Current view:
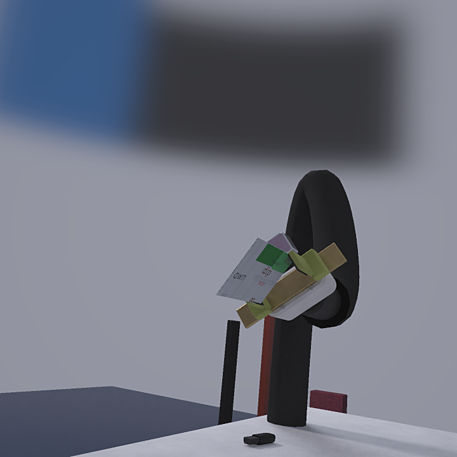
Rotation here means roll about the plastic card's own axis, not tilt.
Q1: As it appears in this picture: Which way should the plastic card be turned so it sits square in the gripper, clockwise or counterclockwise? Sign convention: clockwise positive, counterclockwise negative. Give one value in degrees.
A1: +19

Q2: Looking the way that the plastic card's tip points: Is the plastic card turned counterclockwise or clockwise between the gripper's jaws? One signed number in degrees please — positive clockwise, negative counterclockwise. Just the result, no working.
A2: +19

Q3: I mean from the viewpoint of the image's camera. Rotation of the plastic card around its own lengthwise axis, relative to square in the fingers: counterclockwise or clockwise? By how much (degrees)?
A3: counterclockwise, 19°

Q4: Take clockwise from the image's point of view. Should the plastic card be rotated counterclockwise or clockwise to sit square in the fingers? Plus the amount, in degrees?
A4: clockwise, 19°
